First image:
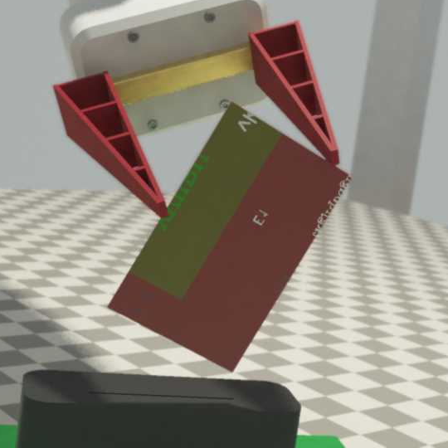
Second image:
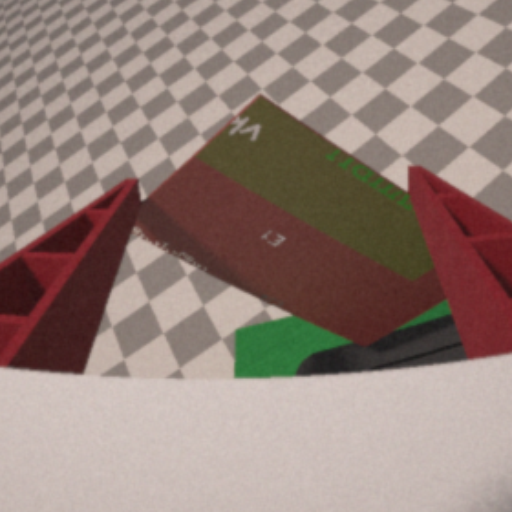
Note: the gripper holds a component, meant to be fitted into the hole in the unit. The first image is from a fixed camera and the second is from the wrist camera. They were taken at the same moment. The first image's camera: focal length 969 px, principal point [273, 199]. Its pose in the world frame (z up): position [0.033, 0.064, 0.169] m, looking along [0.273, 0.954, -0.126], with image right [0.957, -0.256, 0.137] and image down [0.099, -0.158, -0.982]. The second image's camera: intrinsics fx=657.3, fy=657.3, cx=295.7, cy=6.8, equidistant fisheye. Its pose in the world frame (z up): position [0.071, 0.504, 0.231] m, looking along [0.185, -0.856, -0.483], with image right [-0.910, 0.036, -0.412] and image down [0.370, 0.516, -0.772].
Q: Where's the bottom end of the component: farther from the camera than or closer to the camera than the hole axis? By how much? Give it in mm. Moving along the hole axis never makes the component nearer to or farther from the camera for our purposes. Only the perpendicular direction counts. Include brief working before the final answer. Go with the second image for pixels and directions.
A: The second image: tip at [433, 306], hole at [453, 345]
The first image: tip at [171, 340], hole at [162, 395]
Let g be the gap along the axis, d the offset away from the second image's camera, and s the offset to the right in the second image
s ≈ 0.8 mm
In the second image it looks 13.0 mm out along the axis: 0.48 g + 0.88 d = 13.0
In the first image it looks 20.0 mm out along the axis: 0.94 g - 0.3 d - 0.15 s = 20.0
Solving: g = 22.2 mm, d = 2.6 mm
Answer: 2.6 mm farther
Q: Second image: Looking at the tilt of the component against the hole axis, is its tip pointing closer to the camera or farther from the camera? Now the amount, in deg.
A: 9° closer
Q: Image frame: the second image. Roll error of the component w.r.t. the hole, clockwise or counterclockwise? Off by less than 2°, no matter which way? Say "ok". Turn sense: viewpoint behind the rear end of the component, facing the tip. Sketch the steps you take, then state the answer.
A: Across its tip, its midline runs from [368, 344] to [505, 260]
Matched to the hole, that would run from [368, 344] to [505, 260]
So it's rolled about 0°
Answer: ok
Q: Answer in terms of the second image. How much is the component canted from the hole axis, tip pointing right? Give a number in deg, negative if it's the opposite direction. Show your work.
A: Tip at [433, 306]
50 mm back along its center line: [302, 237]
If it were straight, that would be at [375, 206]
The difference has a component of 80.7 px left
At about 4.23 px/mm, that's 80.7 / 4.23 = 19.1 mm
Its rear end leans asin(19.1 / 50) = 22° that way, so its tip points right
Answer: 22
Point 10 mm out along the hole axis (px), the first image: [166, 369]
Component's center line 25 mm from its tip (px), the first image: [206, 282]
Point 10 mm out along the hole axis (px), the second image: [445, 332]
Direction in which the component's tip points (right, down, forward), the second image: [0.75, 0.57, 0.34]
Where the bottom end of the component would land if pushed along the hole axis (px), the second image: [452, 338]
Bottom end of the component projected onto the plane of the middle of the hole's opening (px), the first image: [163, 398]
